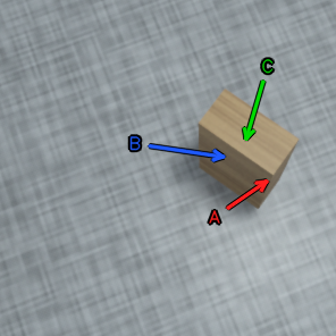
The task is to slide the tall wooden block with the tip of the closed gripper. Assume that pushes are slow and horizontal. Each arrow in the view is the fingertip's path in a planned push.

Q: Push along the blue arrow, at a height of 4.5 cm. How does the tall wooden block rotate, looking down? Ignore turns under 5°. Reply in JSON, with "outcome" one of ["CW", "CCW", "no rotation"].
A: {"outcome": "no rotation"}
